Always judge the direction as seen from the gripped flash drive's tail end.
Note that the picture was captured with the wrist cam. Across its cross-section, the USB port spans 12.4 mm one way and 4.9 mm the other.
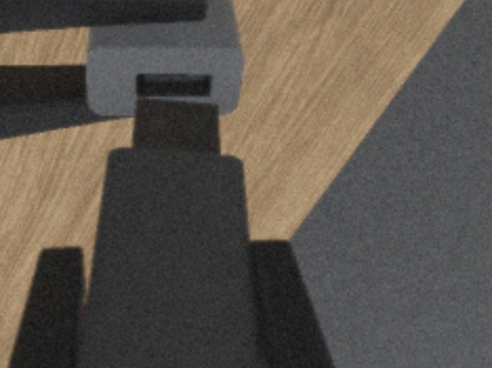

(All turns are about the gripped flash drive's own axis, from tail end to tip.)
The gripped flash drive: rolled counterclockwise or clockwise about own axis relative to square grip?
Clockwise
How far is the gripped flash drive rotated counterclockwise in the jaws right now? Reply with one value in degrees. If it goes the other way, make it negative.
-4
